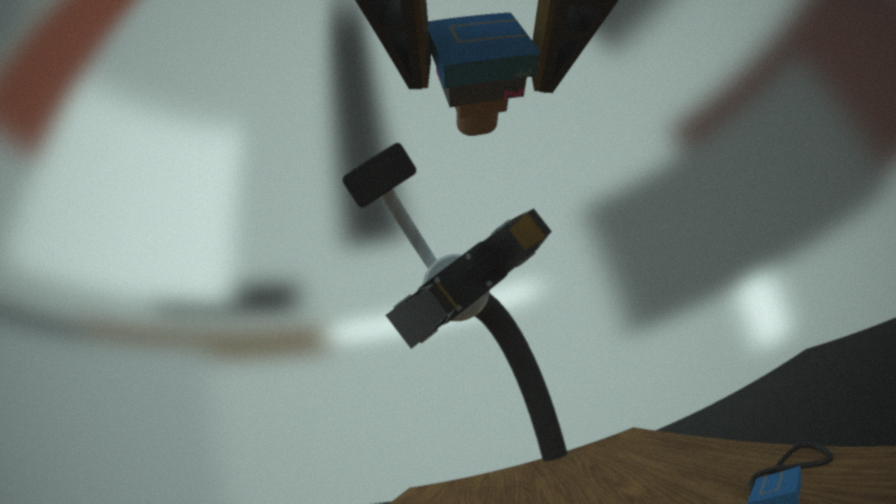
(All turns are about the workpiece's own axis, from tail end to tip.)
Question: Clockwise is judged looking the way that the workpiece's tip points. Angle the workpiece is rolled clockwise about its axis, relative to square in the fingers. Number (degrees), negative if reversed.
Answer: -15

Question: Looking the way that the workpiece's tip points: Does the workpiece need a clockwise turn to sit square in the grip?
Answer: Yes
